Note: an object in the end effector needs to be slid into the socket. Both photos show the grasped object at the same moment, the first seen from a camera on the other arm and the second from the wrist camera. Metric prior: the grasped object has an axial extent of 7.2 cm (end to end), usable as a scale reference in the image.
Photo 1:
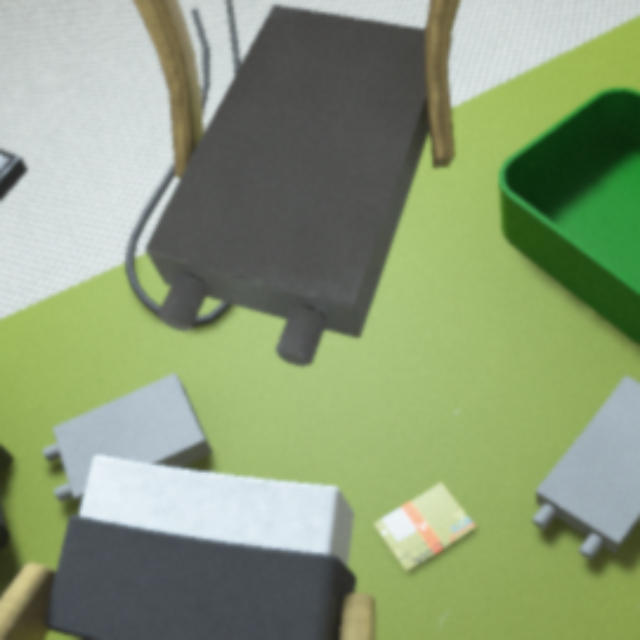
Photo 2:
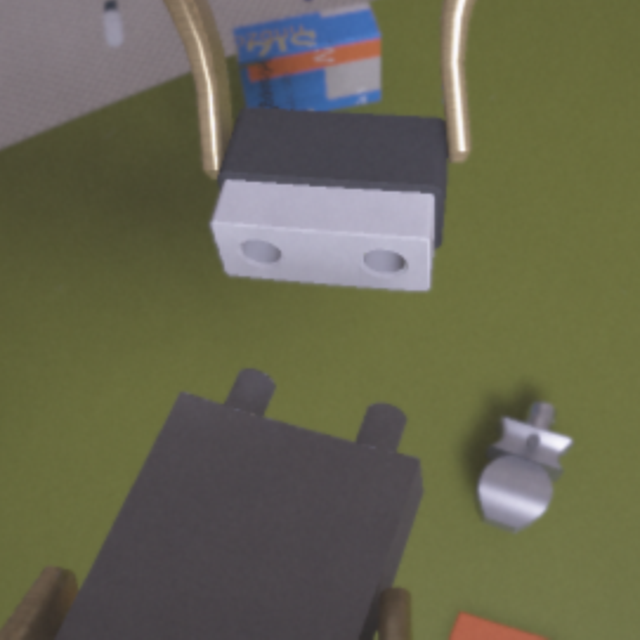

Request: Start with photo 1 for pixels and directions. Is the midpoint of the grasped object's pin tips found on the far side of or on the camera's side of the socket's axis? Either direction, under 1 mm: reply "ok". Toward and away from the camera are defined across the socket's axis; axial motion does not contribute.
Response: Far side

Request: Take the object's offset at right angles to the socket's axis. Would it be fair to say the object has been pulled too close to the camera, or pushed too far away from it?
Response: pushed

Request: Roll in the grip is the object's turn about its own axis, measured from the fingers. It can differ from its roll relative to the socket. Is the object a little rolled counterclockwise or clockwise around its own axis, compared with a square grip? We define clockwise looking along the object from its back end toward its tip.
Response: Counterclockwise

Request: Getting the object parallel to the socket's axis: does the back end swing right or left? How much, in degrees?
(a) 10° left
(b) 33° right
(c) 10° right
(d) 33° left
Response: a

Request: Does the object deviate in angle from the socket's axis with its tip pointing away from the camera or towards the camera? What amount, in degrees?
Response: Away, 4°

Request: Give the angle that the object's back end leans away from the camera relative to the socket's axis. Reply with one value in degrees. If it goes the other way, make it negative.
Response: -4

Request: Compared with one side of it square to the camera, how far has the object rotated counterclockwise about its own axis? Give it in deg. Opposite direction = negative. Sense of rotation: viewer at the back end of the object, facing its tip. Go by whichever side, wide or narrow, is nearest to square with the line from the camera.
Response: -21

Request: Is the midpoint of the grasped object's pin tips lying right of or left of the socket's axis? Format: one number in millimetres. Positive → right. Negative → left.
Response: -3

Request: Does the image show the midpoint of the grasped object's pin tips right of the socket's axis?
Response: No

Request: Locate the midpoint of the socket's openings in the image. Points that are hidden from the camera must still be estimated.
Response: [224, 487]

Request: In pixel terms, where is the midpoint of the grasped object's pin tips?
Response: [231, 341]

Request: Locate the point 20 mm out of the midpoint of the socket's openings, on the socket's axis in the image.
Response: [246, 370]

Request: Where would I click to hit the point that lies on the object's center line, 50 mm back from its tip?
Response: [327, 116]

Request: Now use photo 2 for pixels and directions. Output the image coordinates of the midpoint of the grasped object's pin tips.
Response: [322, 394]

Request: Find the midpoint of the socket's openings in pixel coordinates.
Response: [321, 259]

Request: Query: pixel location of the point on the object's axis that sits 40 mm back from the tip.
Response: [225, 624]

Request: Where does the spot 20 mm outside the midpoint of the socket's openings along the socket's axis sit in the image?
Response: [301, 358]

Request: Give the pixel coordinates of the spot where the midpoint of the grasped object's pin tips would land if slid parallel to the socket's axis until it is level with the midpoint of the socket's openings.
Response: [344, 266]

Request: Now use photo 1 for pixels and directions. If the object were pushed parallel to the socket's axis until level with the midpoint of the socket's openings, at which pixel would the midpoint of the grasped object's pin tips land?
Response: [202, 486]
